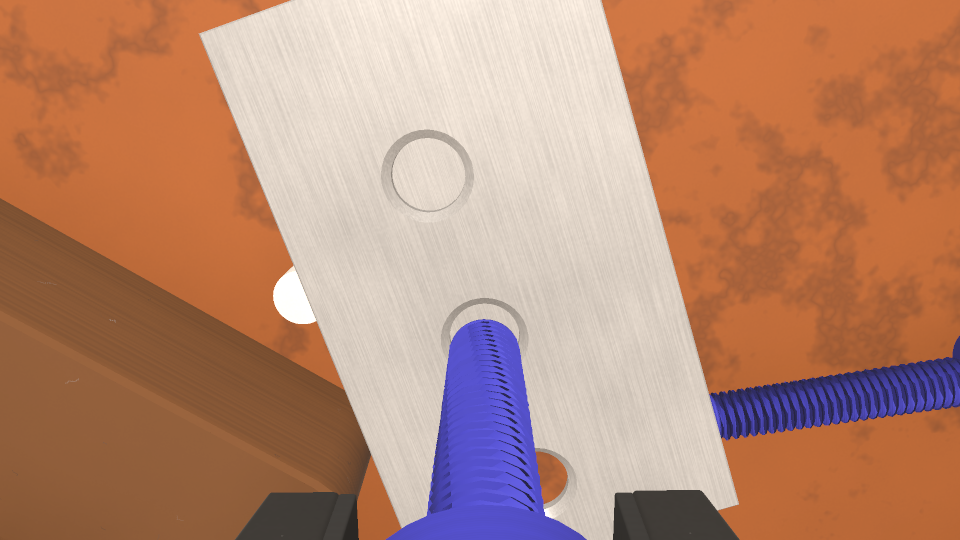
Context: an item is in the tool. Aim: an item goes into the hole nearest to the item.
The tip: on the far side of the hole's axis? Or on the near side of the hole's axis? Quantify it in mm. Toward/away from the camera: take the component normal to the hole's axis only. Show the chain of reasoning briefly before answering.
Tip at x=484, y=351, hole at x=484, y=339
Gap along the axis ≈ 11.7 mm
Pushed straight in, it lands at x=484, y=333
Its miss has a component of 6.3 px to the near side
Scale that way ≈ 3.99 px/mm
Offset = 6.3 / 3.99 = 1.6 mm
=> 1.6 mm to the near side

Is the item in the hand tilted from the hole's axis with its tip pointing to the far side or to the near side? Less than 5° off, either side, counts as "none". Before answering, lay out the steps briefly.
Tip at x=484, y=351
50 mm back along its center line: x=485, y=463
If it were straight, that would be at x=484, y=469
The difference has a component of 6.2 px to the near side
At about 5.84 px/mm, that's 6.2 / 5.84 = 1.1 mm
Its rear end leans asin(1.1 / 50) = 1° that way, so its tip points to the far side
=> none

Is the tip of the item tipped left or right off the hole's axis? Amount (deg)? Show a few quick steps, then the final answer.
Tip at x=484, y=351
50 mm back along its center line: x=485, y=463
If it were straight, that would be at x=484, y=469
The difference has a component of 0.9 px right
At about 6.5 px/mm, that's 0.9 / 6.5 = 0.1 mm
Its rear end leans asin(0.1 / 50) = 0° that way
=> 0°
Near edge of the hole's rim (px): x=484, y=306
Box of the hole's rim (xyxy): [449, 306, 519, 372]
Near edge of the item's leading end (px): x=484, y=320
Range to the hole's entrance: 17.3 cm
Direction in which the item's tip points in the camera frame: [0.00, -0.23, 0.97]
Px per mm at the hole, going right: 4.2
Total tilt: 1°
